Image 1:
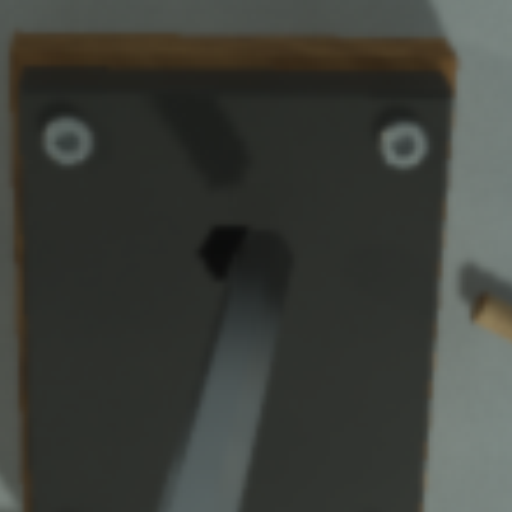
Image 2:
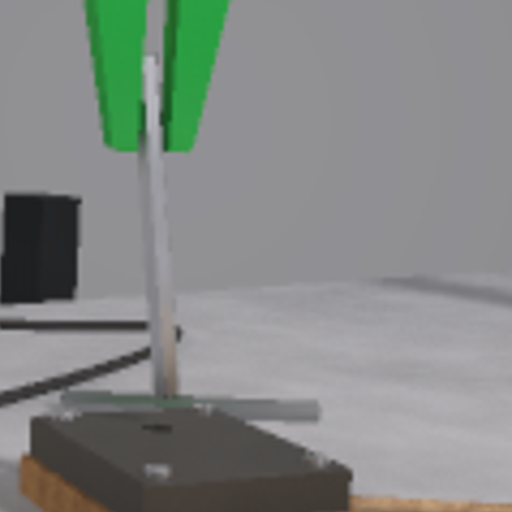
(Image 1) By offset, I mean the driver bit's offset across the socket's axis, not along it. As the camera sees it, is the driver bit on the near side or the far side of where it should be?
the near side
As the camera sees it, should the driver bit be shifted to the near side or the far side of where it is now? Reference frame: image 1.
the far side
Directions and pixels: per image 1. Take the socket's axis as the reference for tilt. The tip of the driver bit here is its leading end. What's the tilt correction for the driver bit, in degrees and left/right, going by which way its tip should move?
9° left
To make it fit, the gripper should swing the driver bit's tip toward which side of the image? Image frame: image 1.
Left
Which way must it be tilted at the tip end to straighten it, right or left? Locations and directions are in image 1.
left
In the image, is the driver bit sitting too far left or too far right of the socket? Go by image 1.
Right
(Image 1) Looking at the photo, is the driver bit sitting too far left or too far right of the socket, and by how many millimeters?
Too far right, 3.8 mm
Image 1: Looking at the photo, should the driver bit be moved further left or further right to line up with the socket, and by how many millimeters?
Further left, 3.8 mm
